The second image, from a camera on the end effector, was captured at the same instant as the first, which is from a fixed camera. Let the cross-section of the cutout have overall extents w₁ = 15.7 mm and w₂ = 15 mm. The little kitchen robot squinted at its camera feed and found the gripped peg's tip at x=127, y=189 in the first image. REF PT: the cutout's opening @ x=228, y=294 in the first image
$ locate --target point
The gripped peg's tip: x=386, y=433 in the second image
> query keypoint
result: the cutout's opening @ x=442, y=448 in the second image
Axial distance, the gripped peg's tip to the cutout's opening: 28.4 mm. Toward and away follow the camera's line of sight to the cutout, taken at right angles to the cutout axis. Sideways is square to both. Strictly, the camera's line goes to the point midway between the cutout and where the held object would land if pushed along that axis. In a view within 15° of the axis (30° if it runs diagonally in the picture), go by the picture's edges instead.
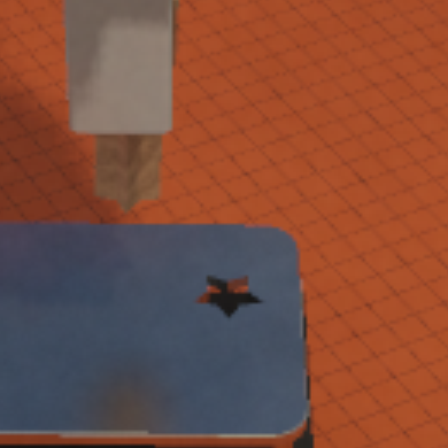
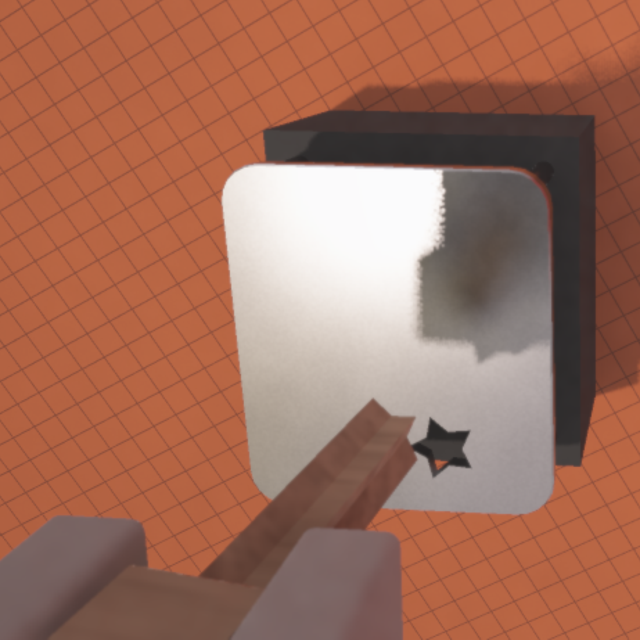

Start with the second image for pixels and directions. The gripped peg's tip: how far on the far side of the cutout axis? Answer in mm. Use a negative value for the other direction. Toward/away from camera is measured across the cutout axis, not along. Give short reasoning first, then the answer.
The second image: leading end at x=386, y=433, cutout at x=442, y=448
The first image: leading end at x=127, y=189, cutout at x=228, y=294
Let g be the gap along the axis, d the offset away from the second image's camera, and s the offset to the right in the second image
s ≈ -11.2 mm
In the second image it looks 1.9 mm out along the axis: 0.62 g + 0.78 d + 0.04 s = 1.9
In the first image it looks 21.2 mm out along the axis: 0.77 g - 0.29 d + 0.57 s = 21.2
Solving: g = 28.4 mm, d = -19.6 mm
So: -19.6

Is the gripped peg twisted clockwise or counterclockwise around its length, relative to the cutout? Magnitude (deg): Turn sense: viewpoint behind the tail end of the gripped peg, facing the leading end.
clockwise, 1°

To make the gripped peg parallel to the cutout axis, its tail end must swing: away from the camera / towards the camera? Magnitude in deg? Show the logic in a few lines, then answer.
If it were straight, the gripped peg would be seen about 40° from end-on
It's seen about 44° from end-on
Its tail end leans 44 - 40 = 4° away from the camera, so its leading end points towards the camera
So: towards, 4°

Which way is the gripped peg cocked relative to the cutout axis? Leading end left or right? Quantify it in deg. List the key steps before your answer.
Leading end at x=386, y=433
30 mm back along its center line: x=273, y=564
If it were straight, that would be at x=297, y=564
The difference has a component of 21.2 px left
At about 7.25 px/mm, that's 21.2 / 7.25 = 2.9 mm
Its tail end leans asin(2.9 / 30) = 6° that way, so its leading end points right
So: right, 6°

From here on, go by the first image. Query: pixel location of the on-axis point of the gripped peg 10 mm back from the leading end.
x=128, y=154

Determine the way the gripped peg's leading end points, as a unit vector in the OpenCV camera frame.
[-0.02, 0.53, 0.85]

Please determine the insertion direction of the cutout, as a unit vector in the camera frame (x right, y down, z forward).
[-0.01, 0.63, 0.78]

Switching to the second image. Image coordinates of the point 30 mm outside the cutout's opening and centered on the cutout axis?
x=388, y=549

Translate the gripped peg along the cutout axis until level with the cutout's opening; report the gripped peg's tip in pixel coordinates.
x=438, y=356

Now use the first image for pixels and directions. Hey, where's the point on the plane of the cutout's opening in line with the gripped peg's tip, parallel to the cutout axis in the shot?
x=127, y=292

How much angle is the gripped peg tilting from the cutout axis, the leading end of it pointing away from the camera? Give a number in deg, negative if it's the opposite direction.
+7

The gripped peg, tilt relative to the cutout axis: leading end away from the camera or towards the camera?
away
